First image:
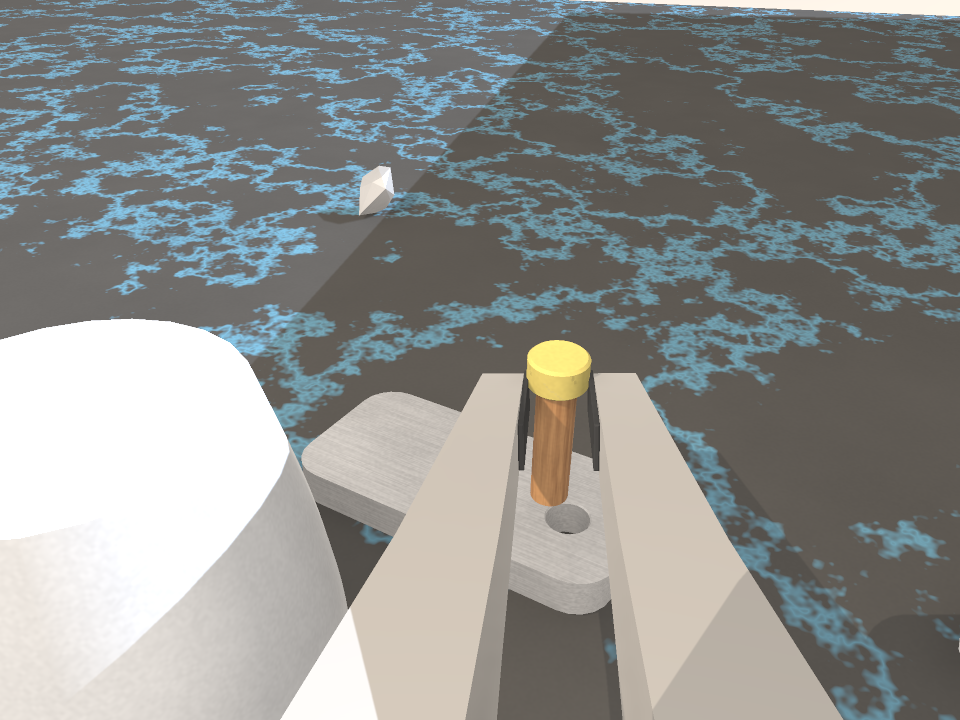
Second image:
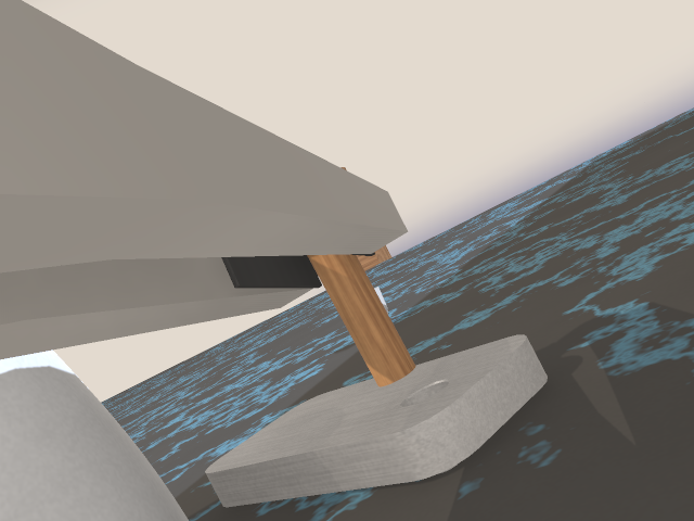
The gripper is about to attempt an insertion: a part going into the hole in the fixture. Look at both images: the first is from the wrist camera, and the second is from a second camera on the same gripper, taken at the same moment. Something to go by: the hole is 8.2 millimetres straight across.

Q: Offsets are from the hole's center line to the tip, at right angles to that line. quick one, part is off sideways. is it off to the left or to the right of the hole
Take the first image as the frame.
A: to the left
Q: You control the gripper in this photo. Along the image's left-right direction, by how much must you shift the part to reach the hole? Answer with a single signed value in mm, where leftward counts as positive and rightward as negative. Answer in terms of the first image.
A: -3.8 mm
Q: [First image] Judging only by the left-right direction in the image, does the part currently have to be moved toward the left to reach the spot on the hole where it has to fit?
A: No
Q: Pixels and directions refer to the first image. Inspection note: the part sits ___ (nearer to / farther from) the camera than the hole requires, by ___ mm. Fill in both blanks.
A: Farther from, 1.8 mm
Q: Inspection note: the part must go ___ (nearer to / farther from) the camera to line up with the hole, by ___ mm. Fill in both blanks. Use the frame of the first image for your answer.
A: Nearer to, 1.8 mm
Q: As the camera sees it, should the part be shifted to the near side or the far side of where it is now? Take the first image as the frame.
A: the near side
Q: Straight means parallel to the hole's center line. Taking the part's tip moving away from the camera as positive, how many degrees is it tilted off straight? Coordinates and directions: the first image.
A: 3°
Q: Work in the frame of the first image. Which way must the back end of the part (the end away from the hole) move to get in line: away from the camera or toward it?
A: Away from the camera
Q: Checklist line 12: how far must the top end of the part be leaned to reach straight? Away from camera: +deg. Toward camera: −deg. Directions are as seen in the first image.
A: 3°
